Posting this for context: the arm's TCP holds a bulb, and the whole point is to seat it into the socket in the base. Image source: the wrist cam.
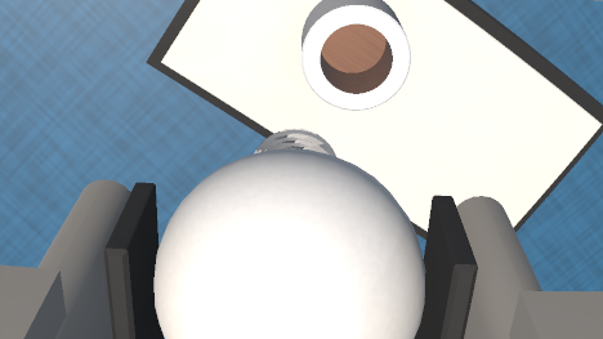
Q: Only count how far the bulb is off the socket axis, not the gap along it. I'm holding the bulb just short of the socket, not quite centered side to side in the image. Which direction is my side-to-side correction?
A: Rightward.
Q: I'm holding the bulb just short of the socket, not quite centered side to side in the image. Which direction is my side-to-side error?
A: Leftward.
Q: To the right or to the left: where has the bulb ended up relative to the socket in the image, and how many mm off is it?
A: To the left, 12.2 mm
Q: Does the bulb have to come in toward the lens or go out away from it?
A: in
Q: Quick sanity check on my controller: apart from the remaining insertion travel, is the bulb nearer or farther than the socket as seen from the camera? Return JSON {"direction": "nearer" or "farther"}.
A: {"direction": "farther"}
